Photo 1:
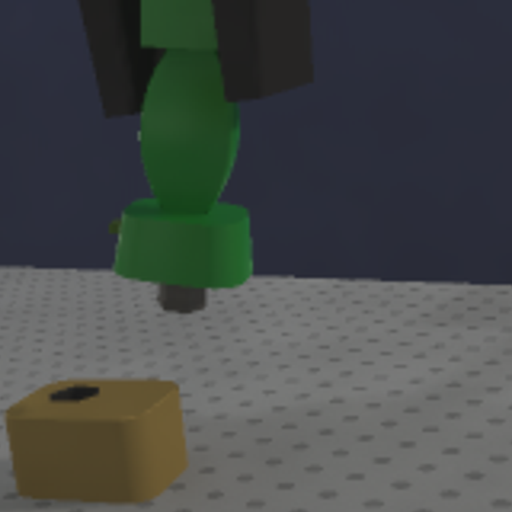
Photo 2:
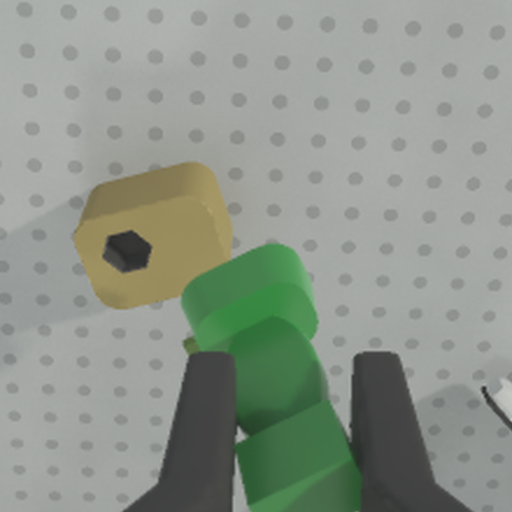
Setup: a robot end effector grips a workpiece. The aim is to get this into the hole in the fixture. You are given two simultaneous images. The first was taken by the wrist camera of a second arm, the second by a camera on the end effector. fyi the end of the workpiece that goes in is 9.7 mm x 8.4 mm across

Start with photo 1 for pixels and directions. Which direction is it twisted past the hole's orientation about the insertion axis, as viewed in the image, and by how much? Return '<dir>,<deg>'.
counterclockwise,7

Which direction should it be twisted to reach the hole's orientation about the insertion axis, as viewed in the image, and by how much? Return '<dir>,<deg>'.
clockwise,7

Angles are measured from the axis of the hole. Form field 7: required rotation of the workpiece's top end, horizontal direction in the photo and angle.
Left, 8°

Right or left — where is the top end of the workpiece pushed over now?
It is pushed over to the right.

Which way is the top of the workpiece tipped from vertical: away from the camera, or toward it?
toward

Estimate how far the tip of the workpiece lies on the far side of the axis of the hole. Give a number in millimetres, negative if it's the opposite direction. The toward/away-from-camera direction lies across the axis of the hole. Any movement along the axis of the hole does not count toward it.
-13.5

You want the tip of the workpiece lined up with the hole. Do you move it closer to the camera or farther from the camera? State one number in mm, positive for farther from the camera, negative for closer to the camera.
13.5
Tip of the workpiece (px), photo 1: [181, 306]
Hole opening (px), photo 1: [74, 394]
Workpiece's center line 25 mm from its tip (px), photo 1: [187, 178]
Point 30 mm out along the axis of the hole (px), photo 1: [53, 254]
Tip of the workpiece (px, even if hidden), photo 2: [241, 275]
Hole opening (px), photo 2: [127, 252]
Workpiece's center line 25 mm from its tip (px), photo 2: [264, 350]
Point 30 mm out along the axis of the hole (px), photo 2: [105, 333]
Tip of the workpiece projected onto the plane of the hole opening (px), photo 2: [243, 229]
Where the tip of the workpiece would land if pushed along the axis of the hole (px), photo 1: [192, 397]

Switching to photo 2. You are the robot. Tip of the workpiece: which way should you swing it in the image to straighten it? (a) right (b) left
a

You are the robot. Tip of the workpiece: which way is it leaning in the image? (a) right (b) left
b
